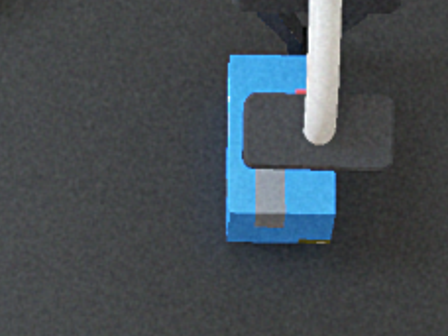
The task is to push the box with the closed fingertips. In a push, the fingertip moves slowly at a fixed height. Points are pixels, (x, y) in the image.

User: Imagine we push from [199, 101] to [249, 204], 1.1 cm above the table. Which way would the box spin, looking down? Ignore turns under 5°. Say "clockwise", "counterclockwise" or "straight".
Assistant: counterclockwise
